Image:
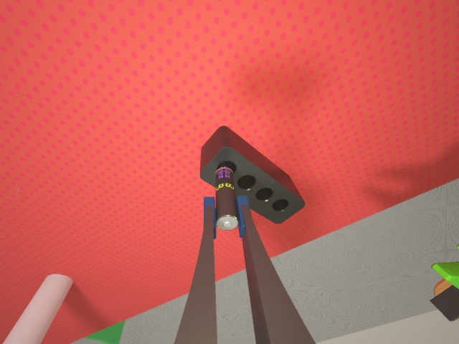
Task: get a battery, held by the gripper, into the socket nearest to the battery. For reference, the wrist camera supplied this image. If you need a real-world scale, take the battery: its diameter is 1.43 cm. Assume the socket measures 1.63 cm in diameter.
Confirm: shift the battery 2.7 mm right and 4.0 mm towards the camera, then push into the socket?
No. That move goes the wrong way. Tilt the battery's tail end 2.3 degrees right, pivoting on its leading end. Move the battery 2.7 mm right and 4.0 mm away from the camera. Then guide it straight in.
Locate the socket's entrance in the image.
[226, 169]
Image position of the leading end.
[224, 173]
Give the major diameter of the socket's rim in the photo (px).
19
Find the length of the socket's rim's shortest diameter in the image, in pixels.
15
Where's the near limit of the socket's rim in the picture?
[225, 161]
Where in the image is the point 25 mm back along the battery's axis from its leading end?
[225, 194]
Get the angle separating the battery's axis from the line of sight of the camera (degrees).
37.3
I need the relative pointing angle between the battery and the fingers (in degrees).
3.7
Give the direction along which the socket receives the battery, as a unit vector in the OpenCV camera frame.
[-0.07, -0.56, 0.82]
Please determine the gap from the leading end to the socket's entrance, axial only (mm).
10.7
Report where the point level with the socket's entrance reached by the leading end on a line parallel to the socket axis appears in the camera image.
[223, 166]
